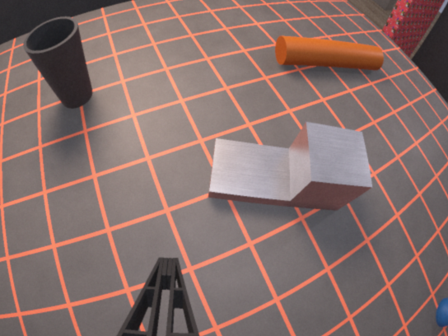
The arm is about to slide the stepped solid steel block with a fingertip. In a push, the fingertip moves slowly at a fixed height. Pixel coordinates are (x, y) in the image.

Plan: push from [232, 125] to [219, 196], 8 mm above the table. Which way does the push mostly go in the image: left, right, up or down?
down

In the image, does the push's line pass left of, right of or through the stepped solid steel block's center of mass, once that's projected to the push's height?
Left of it

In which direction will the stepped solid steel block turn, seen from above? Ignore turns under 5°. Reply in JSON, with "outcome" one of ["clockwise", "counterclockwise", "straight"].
{"outcome": "counterclockwise"}
